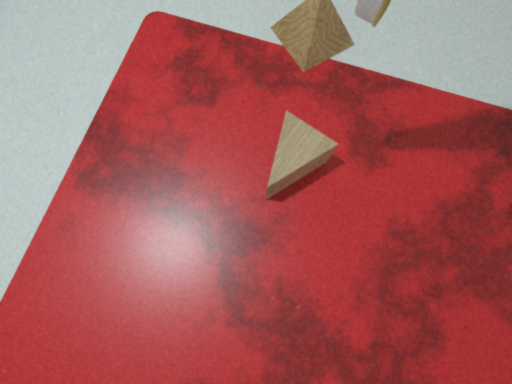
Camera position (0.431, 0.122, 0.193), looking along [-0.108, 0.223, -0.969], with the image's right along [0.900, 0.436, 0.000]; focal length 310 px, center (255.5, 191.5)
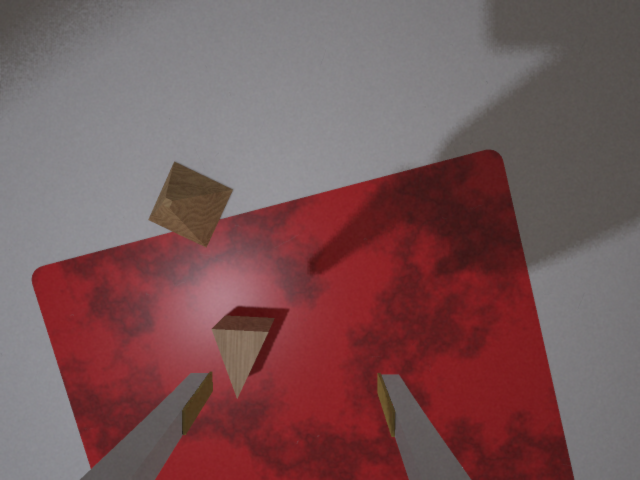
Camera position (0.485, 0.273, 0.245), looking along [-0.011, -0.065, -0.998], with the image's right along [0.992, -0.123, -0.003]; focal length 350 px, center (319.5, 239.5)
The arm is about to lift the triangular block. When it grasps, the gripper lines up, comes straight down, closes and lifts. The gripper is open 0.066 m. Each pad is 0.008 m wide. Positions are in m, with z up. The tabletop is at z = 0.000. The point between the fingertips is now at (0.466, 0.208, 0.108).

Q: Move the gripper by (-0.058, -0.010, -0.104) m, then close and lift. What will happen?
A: It's held firmly, and lifts cleanly.

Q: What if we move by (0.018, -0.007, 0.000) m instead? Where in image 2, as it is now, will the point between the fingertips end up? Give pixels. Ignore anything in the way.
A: (341, 392)

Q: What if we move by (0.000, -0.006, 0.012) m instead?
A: (294, 412)

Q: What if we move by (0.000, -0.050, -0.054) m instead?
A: (313, 422)

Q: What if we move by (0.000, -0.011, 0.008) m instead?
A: (297, 420)

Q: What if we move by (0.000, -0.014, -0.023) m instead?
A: (302, 388)

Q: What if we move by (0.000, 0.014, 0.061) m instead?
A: (267, 451)

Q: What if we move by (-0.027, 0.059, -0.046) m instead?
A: (236, 236)

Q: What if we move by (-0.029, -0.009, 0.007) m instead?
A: (222, 421)
